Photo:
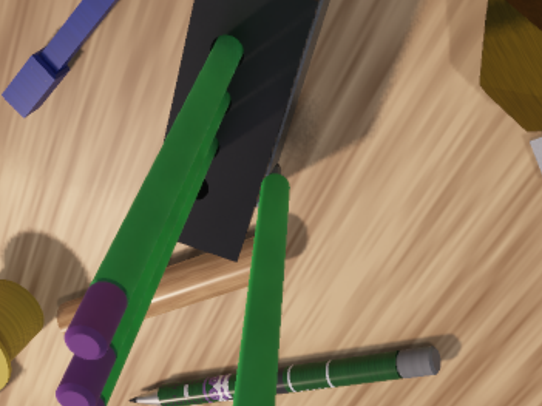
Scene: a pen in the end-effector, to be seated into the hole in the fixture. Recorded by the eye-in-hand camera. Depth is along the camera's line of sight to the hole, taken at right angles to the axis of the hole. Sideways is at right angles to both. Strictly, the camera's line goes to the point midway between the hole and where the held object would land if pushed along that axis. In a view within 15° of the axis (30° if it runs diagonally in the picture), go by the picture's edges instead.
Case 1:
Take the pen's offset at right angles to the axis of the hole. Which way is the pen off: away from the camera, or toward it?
toward
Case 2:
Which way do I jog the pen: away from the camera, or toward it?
away
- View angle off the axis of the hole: 33.1 deg
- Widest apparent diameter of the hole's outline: 32 px
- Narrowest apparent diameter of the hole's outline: 26 px
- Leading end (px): (277, 164)
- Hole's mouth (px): (193, 186)
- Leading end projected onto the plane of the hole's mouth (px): (283, 145)
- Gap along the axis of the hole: 10 mm
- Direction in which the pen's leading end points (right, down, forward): [0.00, -0.61, 0.79]
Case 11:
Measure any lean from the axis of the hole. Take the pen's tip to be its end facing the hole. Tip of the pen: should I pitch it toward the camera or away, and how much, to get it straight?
Toward, 9.3°
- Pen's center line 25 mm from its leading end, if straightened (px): (261, 215)
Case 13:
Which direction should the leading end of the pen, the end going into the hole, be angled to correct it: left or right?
right
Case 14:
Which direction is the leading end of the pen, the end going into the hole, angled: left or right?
left
